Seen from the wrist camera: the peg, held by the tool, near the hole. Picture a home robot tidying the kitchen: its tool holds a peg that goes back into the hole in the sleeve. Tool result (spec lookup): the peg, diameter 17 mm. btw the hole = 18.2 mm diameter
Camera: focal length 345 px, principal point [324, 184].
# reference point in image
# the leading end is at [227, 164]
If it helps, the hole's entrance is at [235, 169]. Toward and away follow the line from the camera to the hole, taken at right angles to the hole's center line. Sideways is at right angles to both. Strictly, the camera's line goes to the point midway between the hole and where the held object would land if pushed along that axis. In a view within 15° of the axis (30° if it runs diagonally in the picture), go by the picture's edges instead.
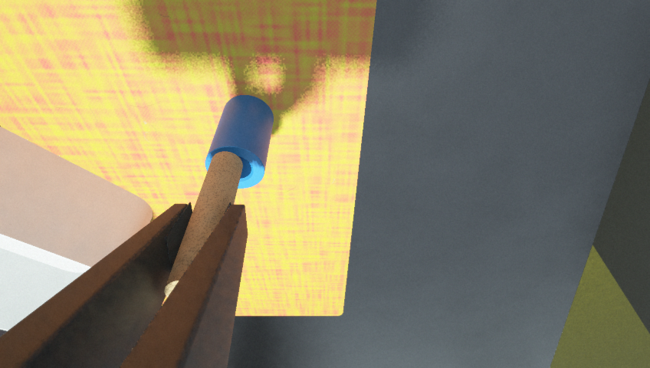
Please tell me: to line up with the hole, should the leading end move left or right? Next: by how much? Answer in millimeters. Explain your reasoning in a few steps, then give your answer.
Leading end at [227, 164], hole at [235, 169]
Gap along the axis ≈ 3.0 mm
Pushed straight in, it lands at [228, 160]
Its miss has a component of 8.8 px left
Scale that way ≈ 1.83 px/mm
Offset = 8.8 / 1.83 = 4.8 mm
Answer: Right, 4.8 mm

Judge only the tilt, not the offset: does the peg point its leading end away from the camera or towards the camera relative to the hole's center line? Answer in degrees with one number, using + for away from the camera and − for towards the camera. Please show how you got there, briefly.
If it were straight, the peg would be seen about 45° from end-on
It's seen about 38° from end-on
Its back end leans 45 - 38 = 7° towards the camera, so its leading end points away from the camera
Answer: 7

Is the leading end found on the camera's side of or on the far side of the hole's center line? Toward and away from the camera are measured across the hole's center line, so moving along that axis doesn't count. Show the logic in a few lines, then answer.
Leading end at [227, 164], hole at [235, 169]
Gap along the axis ≈ 3.0 mm
Pushed straight in, it lands at [228, 160]
Its miss has a component of 6.4 px towards the camera
Scale that way ≈ 1.25 px/mm
Offset = 6.4 / 1.25 = 5.1 mm
Answer: Camera's side
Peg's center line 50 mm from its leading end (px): [207, 231]
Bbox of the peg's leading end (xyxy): [211, 151, 242, 176]
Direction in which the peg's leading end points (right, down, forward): [-0.04, -0.64, 0.77]
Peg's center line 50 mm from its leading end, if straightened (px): [205, 239]
